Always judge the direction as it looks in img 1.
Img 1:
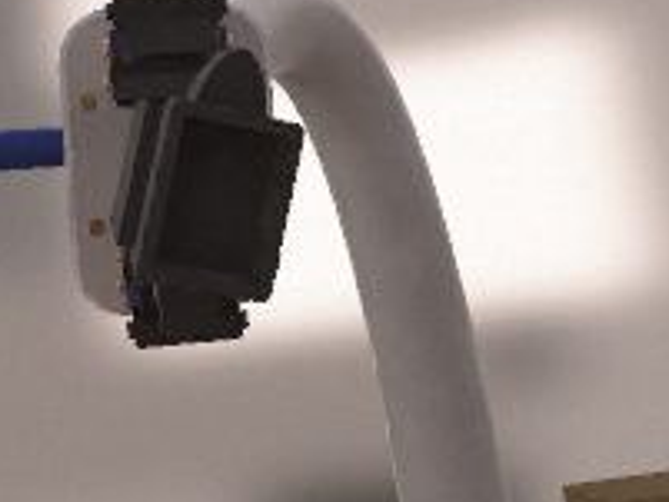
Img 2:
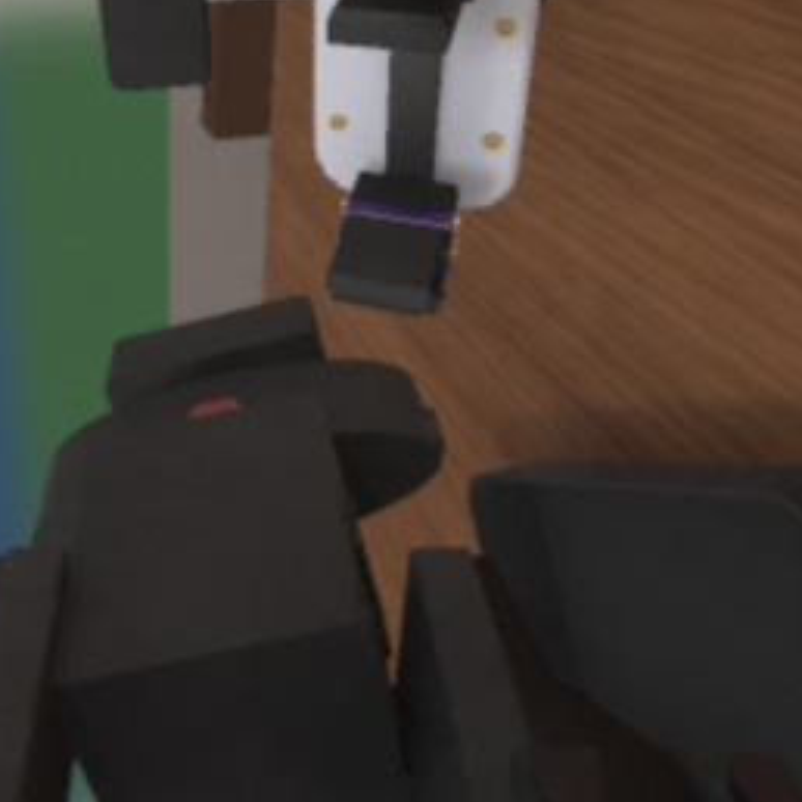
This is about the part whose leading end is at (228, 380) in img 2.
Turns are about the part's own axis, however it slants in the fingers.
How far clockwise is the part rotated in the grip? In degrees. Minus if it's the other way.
16
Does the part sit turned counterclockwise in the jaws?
no
